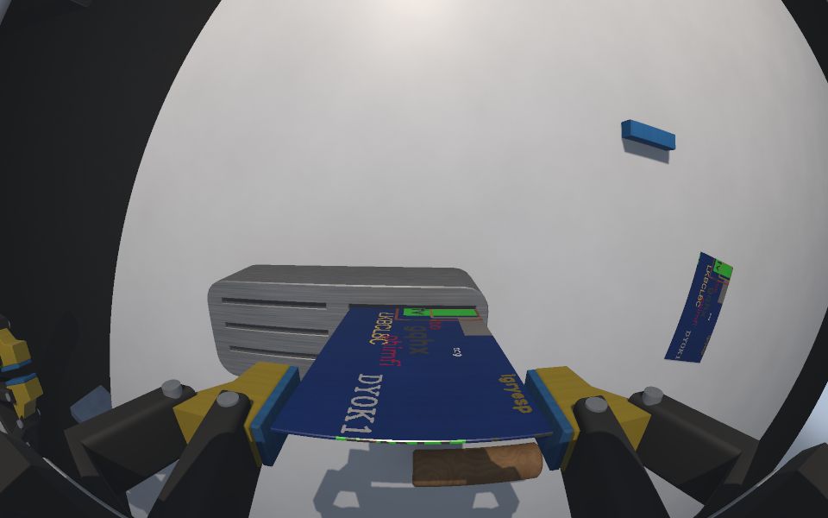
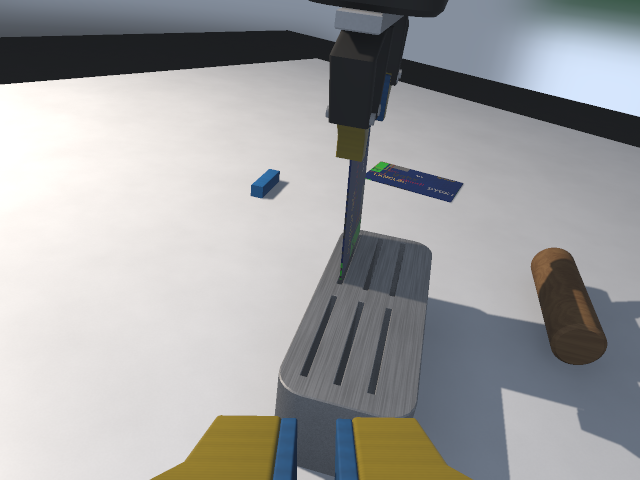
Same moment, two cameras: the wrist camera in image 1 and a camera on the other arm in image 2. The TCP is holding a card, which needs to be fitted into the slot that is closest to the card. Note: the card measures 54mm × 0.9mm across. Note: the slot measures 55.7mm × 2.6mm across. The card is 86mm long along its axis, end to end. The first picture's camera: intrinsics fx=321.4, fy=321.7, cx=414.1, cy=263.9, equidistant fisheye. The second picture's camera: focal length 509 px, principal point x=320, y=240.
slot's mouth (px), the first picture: x=412, y=308
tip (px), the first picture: x=413, y=309
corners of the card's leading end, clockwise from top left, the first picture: x=354, y=307, x=472, y=308, x=472, y=310, x=354, y=309
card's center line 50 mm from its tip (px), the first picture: x=412, y=359
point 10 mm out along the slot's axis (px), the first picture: x=412, y=316
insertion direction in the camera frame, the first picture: [0.00, -0.20, 0.98]
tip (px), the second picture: x=350, y=253
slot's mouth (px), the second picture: x=350, y=256
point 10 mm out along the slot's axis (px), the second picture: x=352, y=240
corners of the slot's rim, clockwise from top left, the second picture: x=356, y=233, x=361, y=234, x=342, y=284, x=336, y=283
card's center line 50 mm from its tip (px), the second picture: x=358, y=165
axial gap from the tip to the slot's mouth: 0.15 cm
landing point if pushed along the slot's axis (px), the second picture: x=350, y=256
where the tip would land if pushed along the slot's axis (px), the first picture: x=413, y=308
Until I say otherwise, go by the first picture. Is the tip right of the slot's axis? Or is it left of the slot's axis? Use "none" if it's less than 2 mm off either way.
none
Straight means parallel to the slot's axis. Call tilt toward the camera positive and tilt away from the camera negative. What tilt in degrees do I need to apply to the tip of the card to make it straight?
+3.2°
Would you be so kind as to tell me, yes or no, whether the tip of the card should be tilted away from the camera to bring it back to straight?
No
